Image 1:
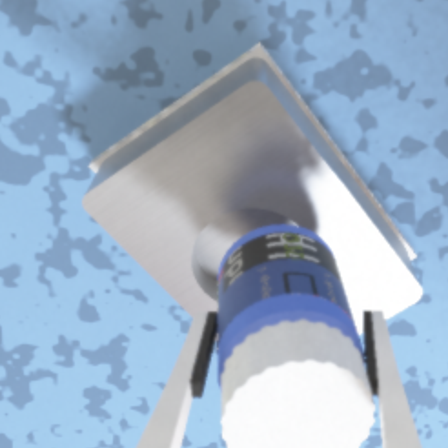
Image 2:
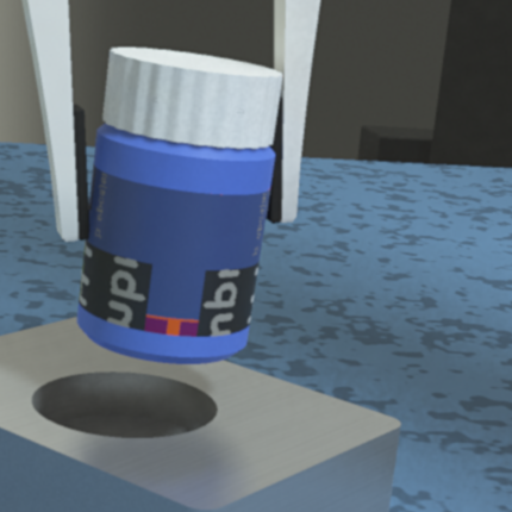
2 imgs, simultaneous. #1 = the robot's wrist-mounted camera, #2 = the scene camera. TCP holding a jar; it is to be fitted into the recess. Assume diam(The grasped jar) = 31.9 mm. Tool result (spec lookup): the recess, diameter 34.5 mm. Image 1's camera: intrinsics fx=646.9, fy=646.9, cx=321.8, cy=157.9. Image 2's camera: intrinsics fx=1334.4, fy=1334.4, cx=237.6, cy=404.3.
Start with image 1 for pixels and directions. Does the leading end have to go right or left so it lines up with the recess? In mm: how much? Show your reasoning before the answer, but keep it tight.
Leading end at (278, 272), recess at (252, 261)
Gap along the axis ≈ 11.0 mm
Pushed straight in, it lands at (277, 249)
Its miss has a component of 24.7 px right
Scale that way ≈ 3.55 px/mm
Offset = 24.7 / 3.55 = 7.0 mm
Answer: 7.0 mm left
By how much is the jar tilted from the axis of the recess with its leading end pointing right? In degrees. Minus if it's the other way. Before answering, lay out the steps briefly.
Leading end at (278, 272)
50 mm back along its center line: (298, 417)
If it were straight, that would be at (283, 419)
The difference has a component of 15.6 px right
At about 5.08 px/mm, that's 15.6 / 5.08 = 3.1 mm
Its rear end leans asin(3.1 / 50) = 4° that way, so its leading end points left
Answer: -4
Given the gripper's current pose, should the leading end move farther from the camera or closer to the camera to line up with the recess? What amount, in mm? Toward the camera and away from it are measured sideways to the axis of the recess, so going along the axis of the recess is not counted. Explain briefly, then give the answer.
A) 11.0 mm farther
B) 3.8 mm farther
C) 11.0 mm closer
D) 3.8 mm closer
Image 1: leading end at (278, 272), recess at (252, 261)
Image 2: leading end at (161, 339), recess at (125, 402)
Let g be the gap along the axis, d the offset away from image 1's camera, and s the offset to the right in image 1
s ≈ 7.0 mm
In image 1 it looks 2.8 mm out along the axis: 0.56 g + 0.83 d - 0.03 s = 2.8
In image 2 it looks 12.2 mm out along the axis: 0.94 g - 0.35 d + 0.08 s = 12.2
Solving: g = 11.0 mm, d = -3.8 mm
Answer: B
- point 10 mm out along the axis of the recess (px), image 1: (252, 282)
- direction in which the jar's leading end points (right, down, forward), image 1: [-0.14, -0.41, 0.90]
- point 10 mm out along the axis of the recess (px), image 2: (128, 351)
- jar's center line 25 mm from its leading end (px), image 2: (178, 208)
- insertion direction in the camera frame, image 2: [-0.08, 0.93, 0.35]
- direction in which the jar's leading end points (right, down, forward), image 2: [-0.14, 0.93, 0.33]
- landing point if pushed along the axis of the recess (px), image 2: (157, 395)
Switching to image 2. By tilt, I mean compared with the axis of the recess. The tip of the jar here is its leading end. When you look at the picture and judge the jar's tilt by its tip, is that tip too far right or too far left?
The tip is too far left.
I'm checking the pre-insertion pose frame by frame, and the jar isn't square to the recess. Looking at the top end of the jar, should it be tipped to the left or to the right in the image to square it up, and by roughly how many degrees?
To the left, about 3°
